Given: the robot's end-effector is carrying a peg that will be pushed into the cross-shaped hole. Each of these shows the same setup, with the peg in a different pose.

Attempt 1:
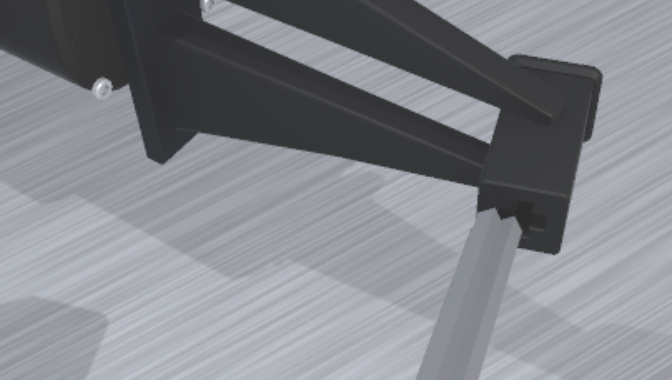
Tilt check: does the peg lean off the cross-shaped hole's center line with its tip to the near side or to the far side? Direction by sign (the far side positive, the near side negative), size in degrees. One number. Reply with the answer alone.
13

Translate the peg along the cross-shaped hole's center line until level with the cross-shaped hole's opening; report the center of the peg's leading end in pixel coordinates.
[500, 215]

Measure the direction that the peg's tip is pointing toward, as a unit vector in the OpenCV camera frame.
[0.24, -0.58, 0.78]

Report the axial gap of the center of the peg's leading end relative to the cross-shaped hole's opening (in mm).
3.6

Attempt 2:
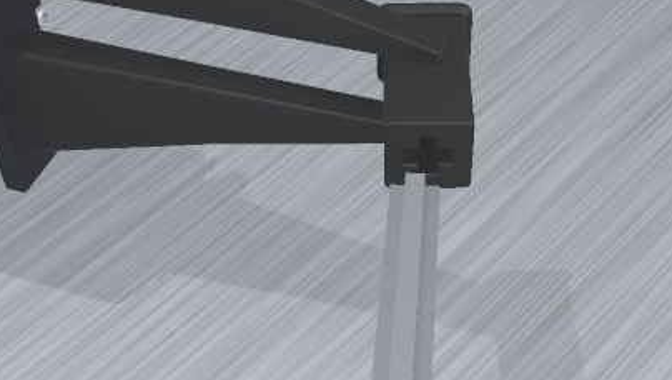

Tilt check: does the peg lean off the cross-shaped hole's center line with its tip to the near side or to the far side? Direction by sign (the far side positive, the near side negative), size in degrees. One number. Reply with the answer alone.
6

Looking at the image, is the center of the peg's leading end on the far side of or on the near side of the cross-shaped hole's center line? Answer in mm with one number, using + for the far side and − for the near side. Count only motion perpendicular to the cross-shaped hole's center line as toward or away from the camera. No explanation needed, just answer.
-0.2

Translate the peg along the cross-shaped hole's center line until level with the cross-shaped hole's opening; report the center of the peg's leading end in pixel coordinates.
[414, 157]

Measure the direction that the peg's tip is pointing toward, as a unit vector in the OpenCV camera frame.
[0.04, -0.68, 0.73]

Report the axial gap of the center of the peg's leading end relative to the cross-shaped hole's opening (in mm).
9.3

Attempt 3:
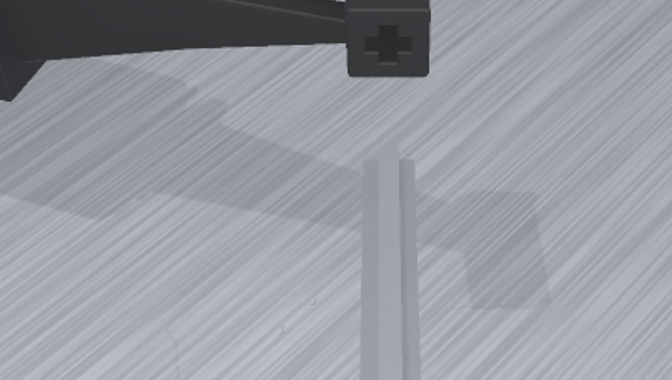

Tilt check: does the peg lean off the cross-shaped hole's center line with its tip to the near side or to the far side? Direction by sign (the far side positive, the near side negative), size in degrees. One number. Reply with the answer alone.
0

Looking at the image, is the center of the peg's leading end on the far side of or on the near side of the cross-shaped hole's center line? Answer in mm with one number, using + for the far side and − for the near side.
0.0

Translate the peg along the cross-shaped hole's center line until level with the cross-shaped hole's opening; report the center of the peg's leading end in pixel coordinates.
[388, 45]

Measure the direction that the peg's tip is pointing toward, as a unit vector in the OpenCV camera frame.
[-0.02, -0.75, 0.66]

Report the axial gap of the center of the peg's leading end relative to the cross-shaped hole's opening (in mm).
34.3

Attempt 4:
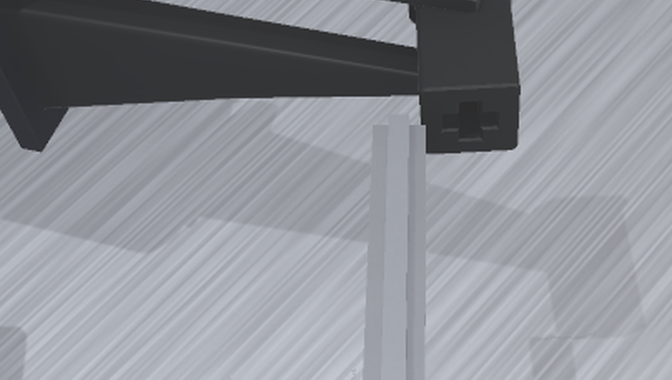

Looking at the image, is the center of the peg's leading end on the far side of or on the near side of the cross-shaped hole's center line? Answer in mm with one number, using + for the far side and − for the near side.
1.2

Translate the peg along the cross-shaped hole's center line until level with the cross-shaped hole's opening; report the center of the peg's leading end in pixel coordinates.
[399, 130]

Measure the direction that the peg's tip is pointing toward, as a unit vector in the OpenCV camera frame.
[0.01, -0.83, 0.56]

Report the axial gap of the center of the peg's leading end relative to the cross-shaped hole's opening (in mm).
0.3

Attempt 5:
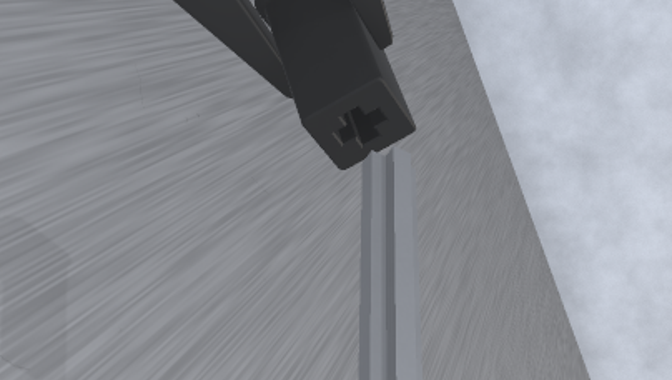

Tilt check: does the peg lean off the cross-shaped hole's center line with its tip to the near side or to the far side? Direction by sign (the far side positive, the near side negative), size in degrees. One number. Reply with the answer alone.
7

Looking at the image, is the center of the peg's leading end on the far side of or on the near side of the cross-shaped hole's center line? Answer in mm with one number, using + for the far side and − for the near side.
1.5

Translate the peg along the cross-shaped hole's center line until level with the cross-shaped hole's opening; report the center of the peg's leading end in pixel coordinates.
[374, 128]

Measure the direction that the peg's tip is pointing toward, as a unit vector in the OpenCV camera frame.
[-0.02, -0.75, 0.66]

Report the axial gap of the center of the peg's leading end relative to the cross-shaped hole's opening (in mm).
9.6
